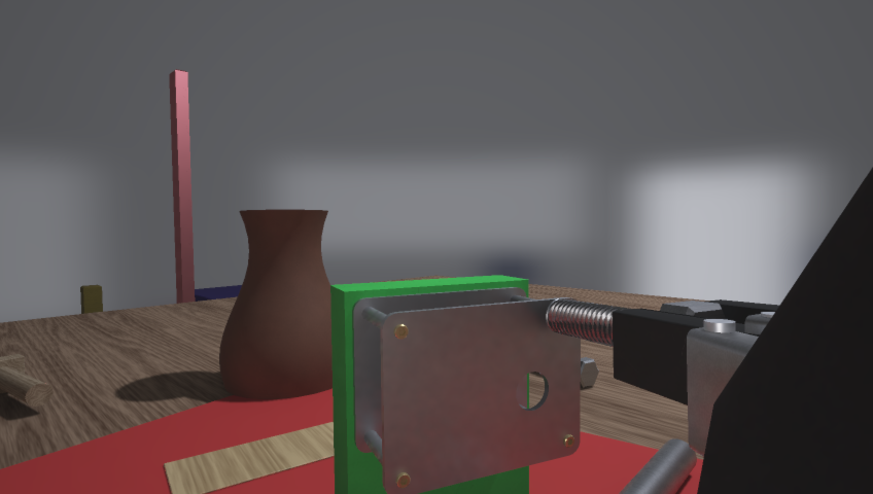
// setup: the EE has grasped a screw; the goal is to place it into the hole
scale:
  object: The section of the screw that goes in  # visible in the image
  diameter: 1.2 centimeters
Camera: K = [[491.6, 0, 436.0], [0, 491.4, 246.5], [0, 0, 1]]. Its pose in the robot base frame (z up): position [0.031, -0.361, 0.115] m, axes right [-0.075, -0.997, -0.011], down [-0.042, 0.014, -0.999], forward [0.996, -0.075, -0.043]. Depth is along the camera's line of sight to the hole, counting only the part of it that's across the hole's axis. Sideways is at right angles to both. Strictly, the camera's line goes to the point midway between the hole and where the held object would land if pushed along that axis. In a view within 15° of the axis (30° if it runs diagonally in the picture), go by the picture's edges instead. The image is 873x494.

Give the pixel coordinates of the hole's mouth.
(532,391)

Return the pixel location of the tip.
(558,315)

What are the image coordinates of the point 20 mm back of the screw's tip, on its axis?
(601,324)

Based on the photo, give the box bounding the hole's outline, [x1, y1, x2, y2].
[516, 371, 548, 410]

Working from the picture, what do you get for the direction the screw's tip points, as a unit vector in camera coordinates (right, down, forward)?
[-0.42, 0.00, 0.91]

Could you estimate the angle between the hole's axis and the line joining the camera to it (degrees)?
39°

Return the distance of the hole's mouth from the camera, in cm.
17.5 cm

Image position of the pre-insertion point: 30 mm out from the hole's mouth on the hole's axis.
(595,423)

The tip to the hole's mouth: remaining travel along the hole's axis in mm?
2 mm

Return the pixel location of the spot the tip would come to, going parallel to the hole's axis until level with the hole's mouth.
(554,314)

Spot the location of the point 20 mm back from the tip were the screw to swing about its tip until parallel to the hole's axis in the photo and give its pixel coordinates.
(601,326)

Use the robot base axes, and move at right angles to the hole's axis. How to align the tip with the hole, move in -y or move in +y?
+y

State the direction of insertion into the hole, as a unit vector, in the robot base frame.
[0.94, 0.34, 0.00]

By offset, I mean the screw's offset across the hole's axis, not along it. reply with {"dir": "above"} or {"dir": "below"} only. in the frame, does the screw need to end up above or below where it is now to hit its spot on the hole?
{"dir": "below"}

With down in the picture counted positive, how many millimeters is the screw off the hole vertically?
-27 mm

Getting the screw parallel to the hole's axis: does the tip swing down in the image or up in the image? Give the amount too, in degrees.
Up, 2°

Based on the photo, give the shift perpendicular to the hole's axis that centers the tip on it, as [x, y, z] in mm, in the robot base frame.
[-3.1, 8.5, -25.2]
